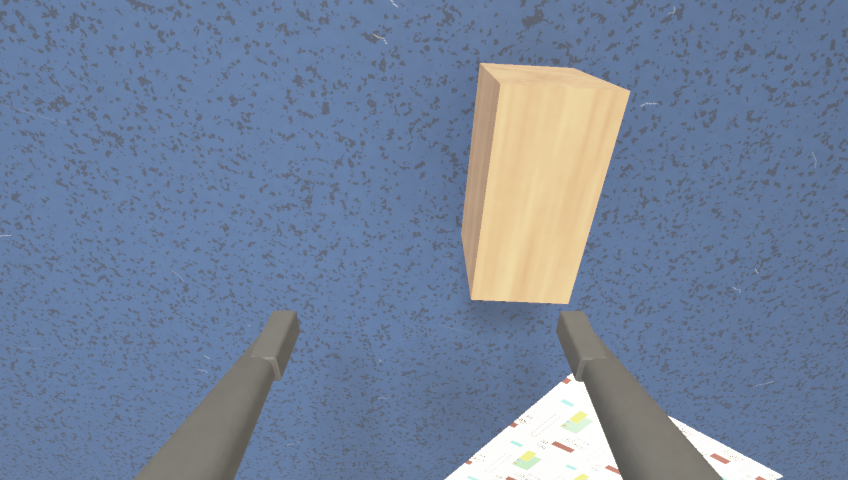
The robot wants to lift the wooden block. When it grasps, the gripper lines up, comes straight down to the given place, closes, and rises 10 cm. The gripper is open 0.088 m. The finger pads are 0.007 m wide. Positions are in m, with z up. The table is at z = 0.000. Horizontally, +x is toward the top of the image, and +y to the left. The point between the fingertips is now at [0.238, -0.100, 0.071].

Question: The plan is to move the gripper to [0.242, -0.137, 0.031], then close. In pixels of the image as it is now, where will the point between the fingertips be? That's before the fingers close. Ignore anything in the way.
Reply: [516, 251]

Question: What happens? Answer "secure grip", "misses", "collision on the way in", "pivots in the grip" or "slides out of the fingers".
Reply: secure grip

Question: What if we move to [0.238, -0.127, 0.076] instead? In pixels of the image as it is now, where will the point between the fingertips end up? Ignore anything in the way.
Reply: [509, 333]

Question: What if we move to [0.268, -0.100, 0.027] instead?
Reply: [428, 190]

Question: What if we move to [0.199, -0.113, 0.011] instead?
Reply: [451, 302]

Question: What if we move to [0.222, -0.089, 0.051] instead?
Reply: [400, 318]

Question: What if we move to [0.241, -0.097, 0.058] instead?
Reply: [420, 292]

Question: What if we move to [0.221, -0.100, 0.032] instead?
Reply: [427, 291]
